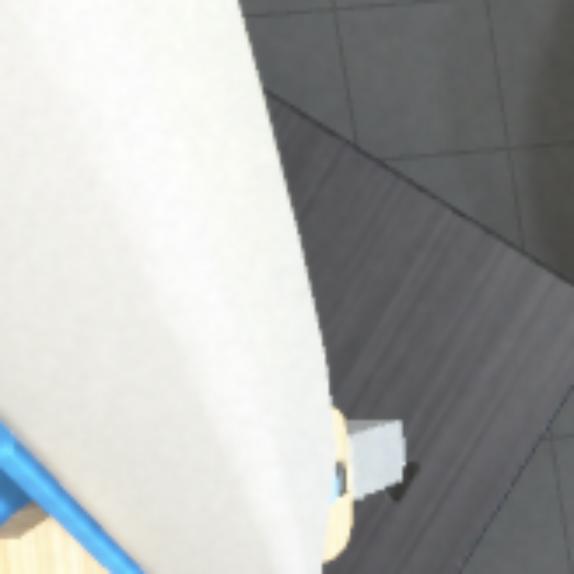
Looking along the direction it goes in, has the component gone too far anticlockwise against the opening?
Yes
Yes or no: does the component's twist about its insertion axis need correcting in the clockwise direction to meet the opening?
Yes
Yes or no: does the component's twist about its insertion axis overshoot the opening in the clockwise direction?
No
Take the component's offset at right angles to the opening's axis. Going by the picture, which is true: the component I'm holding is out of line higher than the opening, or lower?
higher
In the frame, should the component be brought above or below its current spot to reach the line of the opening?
Below
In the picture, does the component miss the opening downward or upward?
It misses upward in the picture.
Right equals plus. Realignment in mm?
-4.3 mm
